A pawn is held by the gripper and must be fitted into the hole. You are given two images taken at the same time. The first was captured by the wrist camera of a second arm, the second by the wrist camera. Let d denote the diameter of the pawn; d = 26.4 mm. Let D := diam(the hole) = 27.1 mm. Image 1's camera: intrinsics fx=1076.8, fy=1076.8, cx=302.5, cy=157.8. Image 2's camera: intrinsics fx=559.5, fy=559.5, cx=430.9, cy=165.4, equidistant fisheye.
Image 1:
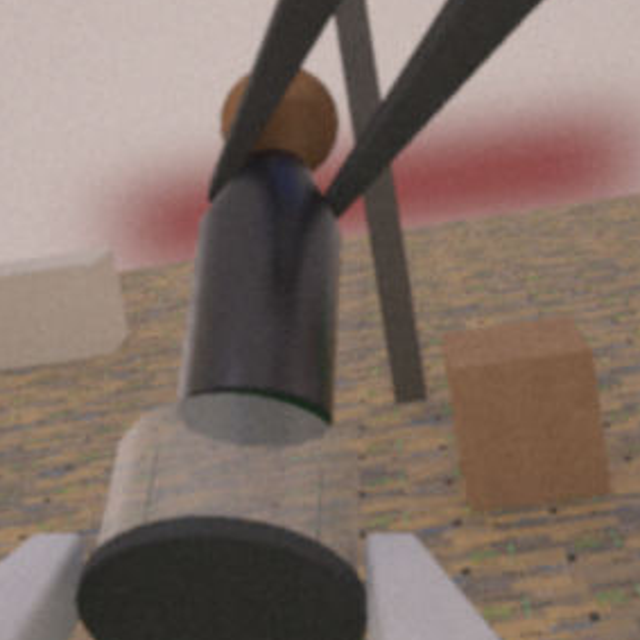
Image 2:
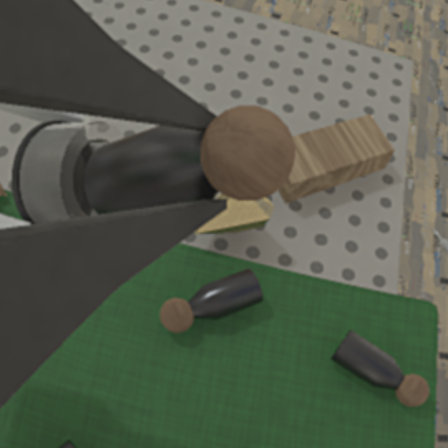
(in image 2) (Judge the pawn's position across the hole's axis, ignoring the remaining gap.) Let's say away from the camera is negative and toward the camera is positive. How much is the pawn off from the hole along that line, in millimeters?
+2 mm

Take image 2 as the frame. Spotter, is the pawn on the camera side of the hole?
Yes

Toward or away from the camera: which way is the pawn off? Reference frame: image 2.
Toward the camera

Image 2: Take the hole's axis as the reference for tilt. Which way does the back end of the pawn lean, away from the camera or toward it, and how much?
Toward the camera, 16 degrees.

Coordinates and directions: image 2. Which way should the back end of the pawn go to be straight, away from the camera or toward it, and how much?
Away from the camera, 16 degrees.

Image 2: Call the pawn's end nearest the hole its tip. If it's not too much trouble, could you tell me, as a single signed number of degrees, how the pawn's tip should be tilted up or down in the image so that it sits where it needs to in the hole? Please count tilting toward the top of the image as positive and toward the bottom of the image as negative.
+7°

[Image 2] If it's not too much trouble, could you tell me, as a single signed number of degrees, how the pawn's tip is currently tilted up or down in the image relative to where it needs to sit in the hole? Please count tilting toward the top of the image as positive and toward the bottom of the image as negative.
-7°

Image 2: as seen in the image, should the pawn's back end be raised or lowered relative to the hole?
it should be lowered.

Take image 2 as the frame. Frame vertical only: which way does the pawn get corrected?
Toward the top
